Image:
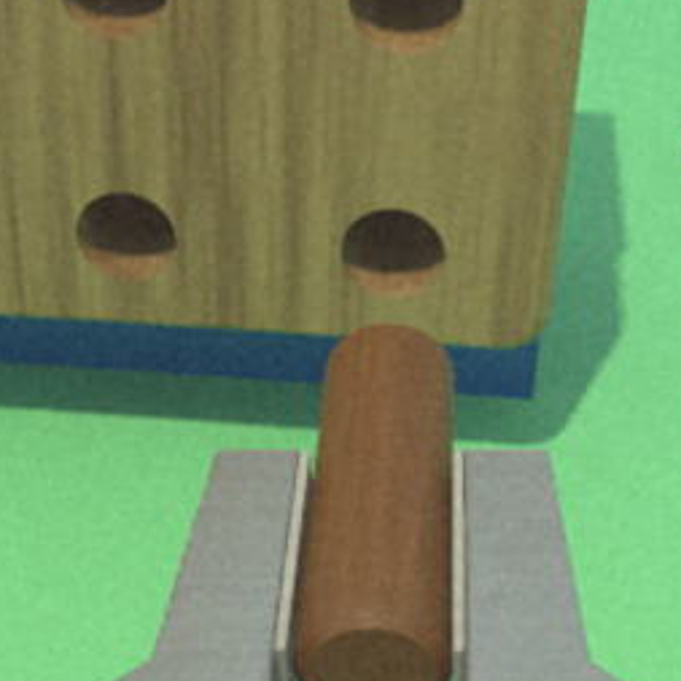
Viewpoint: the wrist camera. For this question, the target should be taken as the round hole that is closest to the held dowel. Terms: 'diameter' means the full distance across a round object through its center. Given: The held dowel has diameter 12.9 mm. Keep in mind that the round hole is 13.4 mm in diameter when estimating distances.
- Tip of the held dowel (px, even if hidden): [389, 370]
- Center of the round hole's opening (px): [392, 253]
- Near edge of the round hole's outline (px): [398, 208]
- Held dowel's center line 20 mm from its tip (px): [382, 493]
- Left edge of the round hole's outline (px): [340, 247]
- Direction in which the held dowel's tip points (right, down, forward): [0.00, -0.62, 0.78]
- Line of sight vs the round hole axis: 31 degrees
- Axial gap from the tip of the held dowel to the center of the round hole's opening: 0.041 m
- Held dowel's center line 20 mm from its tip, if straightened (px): [373, 498]

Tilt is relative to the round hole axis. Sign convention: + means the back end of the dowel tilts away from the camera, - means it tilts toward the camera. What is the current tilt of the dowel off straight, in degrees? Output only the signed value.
-2

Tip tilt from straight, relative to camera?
2° away from the camera.

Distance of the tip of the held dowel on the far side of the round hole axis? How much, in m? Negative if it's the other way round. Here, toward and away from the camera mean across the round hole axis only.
-0.012

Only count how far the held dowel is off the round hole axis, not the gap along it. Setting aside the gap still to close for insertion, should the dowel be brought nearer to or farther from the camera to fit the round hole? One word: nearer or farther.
farther
